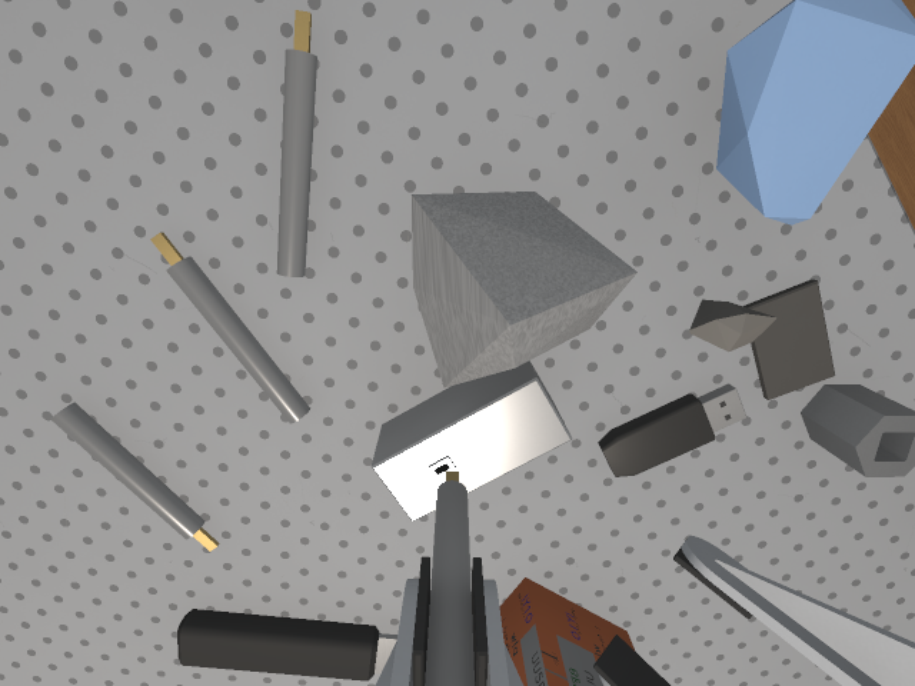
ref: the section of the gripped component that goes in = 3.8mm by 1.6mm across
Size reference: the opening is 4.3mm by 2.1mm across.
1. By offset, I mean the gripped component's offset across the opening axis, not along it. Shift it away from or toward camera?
Away
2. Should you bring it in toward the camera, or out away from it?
Out away from it
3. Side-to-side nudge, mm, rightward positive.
-2.9 mm
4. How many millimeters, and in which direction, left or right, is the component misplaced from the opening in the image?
2.9 mm, right
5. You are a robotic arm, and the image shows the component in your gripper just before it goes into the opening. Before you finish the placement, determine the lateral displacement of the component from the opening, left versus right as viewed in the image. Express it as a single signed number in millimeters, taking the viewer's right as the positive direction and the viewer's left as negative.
+2.9 mm
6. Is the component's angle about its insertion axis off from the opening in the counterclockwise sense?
No.
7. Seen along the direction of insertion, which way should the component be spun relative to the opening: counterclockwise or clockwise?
It should be spun counterclockwise.
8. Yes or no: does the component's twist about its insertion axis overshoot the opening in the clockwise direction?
Yes
